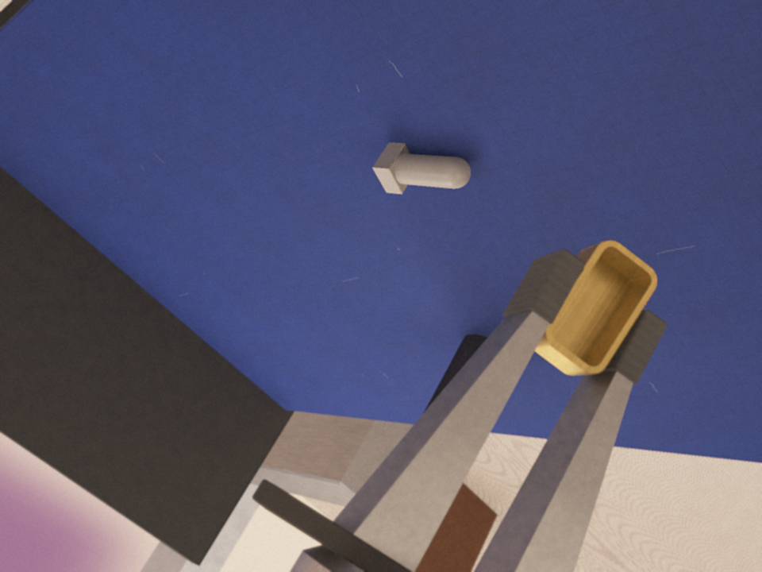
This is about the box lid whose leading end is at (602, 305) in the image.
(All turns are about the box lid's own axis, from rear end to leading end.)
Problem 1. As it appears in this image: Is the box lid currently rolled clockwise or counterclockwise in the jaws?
clockwise
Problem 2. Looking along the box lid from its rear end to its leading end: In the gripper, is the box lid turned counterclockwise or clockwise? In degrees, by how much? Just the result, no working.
counterclockwise, 3 degrees
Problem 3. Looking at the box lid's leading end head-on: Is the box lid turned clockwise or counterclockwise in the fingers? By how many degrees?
clockwise, 3 degrees
